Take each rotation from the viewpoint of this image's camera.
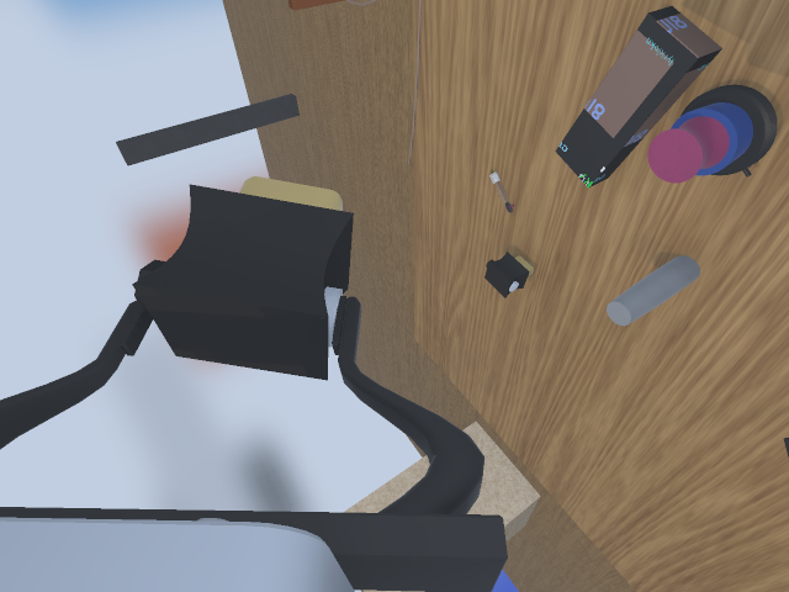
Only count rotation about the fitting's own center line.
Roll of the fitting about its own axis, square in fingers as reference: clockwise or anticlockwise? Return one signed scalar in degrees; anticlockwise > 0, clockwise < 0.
-10.7

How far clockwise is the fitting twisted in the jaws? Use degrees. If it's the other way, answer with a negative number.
10.7
